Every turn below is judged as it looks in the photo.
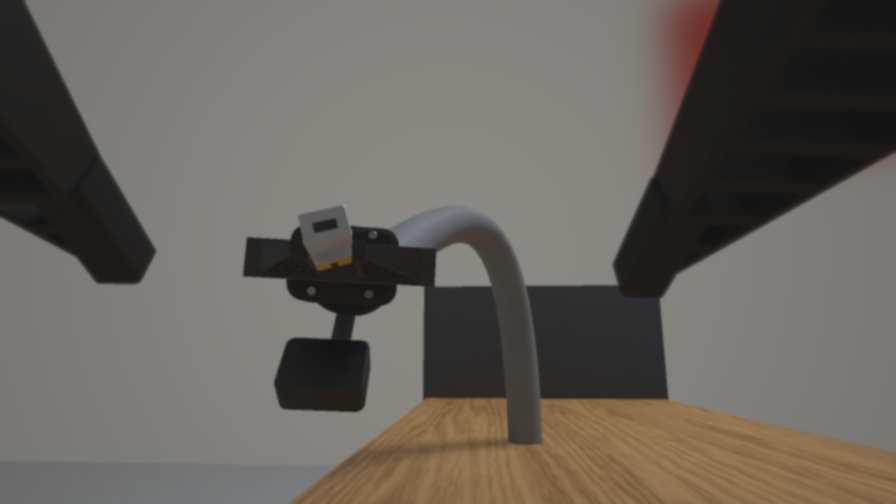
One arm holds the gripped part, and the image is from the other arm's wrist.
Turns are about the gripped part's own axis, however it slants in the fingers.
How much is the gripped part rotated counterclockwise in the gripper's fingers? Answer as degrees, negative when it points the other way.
18

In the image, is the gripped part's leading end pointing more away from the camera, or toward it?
toward

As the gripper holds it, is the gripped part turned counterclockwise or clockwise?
counterclockwise
